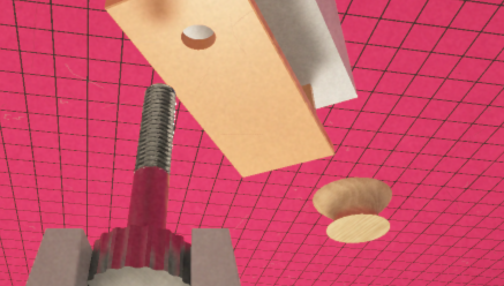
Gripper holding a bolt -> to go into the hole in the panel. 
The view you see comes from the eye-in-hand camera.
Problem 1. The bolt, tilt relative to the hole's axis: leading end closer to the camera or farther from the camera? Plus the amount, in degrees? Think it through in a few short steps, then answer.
Leading end at (160, 93)
30 mm back along its center line: (149, 196)
If it were straight, that would be at (151, 202)
The difference has a component of 5.5 px closer to the camera
At about 2.4 px/mm, that's 5.5 / 2.4 = 2.3 mm
Its back end leans asin(2.3 / 30) = 4° that way, so its leading end points farther from the camera
Answer: 4 degrees farther
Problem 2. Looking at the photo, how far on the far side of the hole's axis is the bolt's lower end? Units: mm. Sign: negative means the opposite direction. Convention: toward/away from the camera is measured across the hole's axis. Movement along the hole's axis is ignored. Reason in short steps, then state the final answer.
Leading end at (160, 93), hole at (198, 37)
Gap along the axis ≈ 17.3 mm
Pushed straight in, it lands at (164, 44)
Its miss has a component of 8.7 px farther from the camera
Scale that way ≈ 2.7 px/mm
Offset = 8.7 / 2.7 = 3.2 mm
Answer: 3.2
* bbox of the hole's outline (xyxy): [181, 24, 215, 49]
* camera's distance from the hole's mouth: 14.4 cm
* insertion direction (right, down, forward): [0.01, -0.74, 0.67]
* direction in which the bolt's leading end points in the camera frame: [0.02, -0.69, 0.72]
